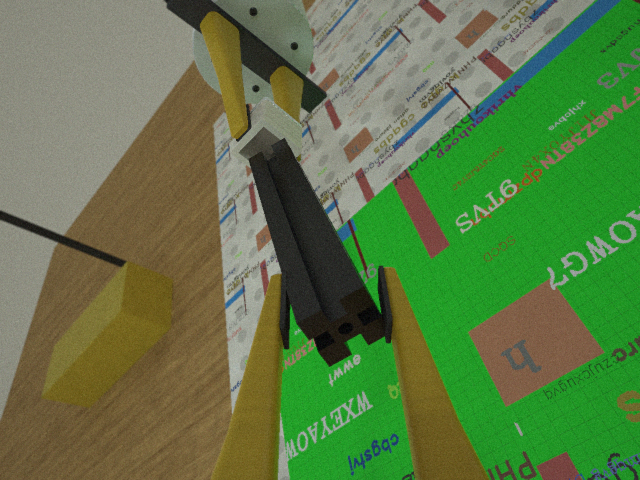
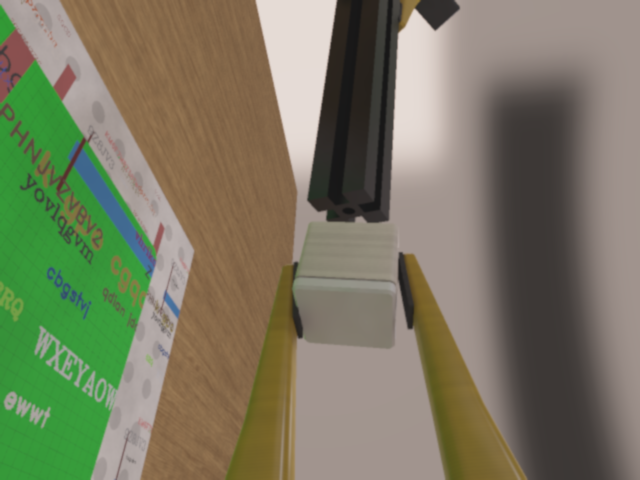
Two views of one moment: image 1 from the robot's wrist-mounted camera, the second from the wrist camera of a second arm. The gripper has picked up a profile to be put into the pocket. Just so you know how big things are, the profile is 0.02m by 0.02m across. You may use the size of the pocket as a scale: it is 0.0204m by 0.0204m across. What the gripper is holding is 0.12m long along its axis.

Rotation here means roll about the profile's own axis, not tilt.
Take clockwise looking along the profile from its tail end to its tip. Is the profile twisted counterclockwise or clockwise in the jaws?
Counterclockwise

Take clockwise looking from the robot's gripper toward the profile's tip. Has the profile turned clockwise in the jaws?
No

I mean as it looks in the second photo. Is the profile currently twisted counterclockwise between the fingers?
No
